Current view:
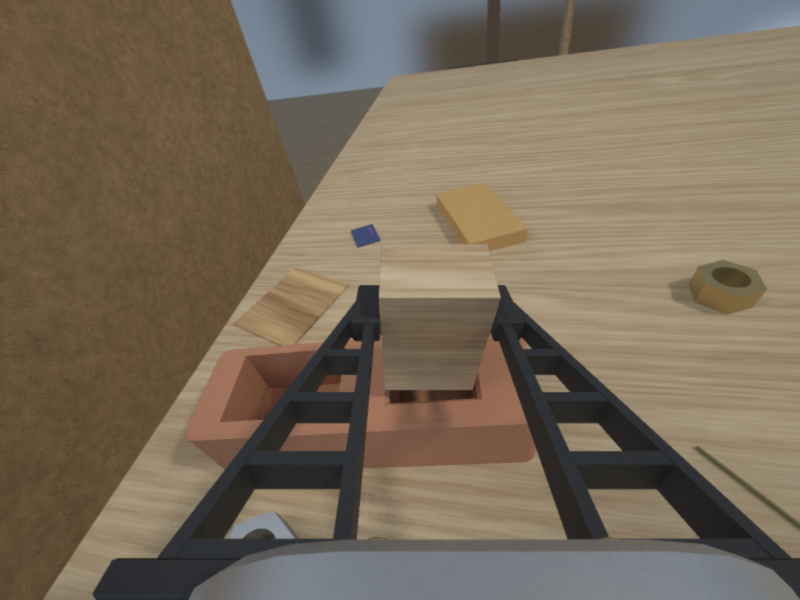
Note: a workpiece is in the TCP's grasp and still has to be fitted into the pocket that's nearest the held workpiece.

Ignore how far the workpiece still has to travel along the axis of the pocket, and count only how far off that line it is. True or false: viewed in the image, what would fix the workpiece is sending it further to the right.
True

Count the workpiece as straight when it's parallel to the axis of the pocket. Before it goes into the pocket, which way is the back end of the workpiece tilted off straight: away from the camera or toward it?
The back end is tilted 4.8° toward the camera.

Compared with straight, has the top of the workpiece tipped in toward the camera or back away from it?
It has tipped 4.8 degrees in toward the camera.

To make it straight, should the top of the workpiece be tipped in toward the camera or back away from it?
It should be tipped 4.8 degrees back away from the camera.

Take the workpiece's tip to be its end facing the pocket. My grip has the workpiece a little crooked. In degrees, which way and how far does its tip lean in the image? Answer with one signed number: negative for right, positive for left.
8.0°

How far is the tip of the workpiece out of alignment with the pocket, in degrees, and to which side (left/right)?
8.0 degrees, left

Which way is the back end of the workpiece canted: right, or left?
It's canted right.

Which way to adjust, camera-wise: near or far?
Near.

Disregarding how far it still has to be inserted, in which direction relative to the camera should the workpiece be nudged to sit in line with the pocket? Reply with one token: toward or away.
toward
